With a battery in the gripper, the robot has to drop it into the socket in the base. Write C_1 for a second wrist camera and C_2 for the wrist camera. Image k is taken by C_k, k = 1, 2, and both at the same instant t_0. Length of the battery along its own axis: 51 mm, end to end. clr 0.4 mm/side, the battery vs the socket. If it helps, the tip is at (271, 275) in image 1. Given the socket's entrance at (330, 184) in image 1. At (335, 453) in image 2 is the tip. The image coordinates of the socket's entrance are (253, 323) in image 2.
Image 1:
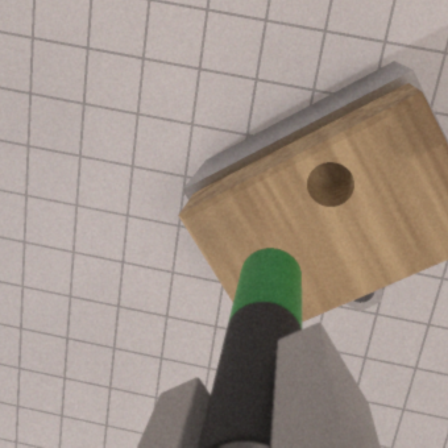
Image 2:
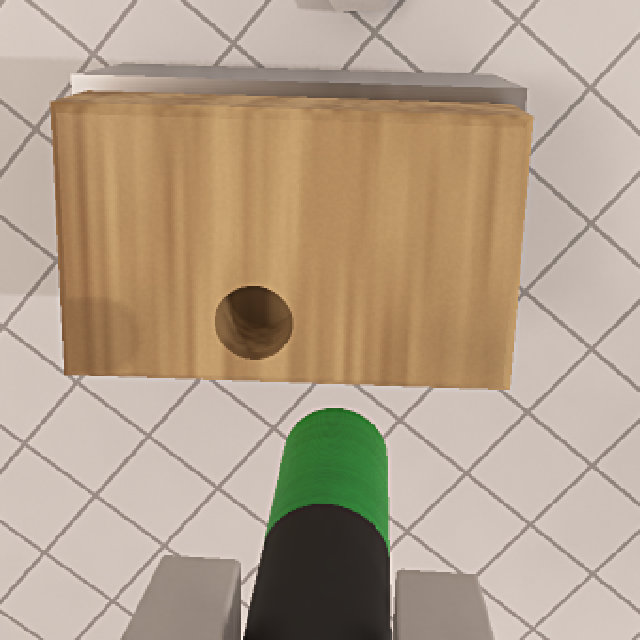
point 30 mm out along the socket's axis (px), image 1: (334, 225)
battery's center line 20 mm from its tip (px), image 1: (264, 330)
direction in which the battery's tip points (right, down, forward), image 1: [0.05, -0.22, 0.97]
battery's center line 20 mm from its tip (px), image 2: (326, 551)
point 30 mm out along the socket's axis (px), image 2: (230, 398)
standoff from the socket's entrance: 42.6 mm
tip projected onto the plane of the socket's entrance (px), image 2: (339, 330)
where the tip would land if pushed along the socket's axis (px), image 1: (283, 204)
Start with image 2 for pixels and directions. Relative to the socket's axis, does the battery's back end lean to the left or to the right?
left
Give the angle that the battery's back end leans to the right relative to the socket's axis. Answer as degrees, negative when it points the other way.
-2
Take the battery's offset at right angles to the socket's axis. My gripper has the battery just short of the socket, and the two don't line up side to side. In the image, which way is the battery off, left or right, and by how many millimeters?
Right, 16.5 mm
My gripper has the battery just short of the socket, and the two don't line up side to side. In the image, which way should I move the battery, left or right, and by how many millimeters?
Left, 16.5 mm
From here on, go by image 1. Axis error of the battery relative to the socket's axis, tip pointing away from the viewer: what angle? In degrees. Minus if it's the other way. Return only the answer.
1
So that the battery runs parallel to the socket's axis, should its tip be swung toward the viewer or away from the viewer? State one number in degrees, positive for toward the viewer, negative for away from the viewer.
1
